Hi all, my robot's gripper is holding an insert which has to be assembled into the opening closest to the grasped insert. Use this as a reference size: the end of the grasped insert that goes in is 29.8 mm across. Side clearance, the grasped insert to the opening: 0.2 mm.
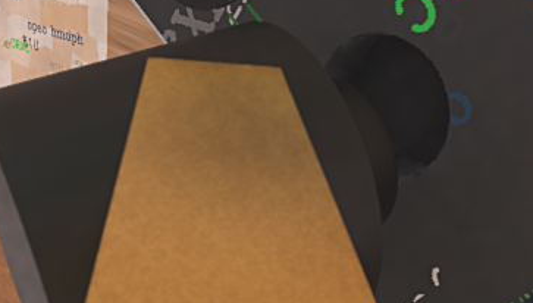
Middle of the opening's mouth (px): [378, 109]
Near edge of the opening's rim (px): [441, 82]
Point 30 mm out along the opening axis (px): [280, 147]

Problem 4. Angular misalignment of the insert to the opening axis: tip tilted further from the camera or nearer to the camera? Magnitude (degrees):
18.8 degrees nearer

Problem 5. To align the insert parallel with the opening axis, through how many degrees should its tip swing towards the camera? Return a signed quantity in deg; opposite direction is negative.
-18.8
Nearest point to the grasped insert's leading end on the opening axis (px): [325, 130]
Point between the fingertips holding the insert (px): [186, 204]
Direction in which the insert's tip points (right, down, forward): [0.91, -0.30, 0.28]
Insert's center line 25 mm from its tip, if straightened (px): [256, 193]
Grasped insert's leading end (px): [348, 154]
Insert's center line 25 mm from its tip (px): [229, 194]

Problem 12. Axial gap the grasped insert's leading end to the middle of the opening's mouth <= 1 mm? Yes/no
No

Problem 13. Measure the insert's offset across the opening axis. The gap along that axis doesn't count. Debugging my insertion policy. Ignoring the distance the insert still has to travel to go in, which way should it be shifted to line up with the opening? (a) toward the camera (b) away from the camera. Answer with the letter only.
b

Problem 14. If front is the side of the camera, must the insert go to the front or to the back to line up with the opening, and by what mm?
To the back, 2.8 mm.
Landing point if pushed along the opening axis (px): [400, 131]
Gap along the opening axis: 17.3 mm
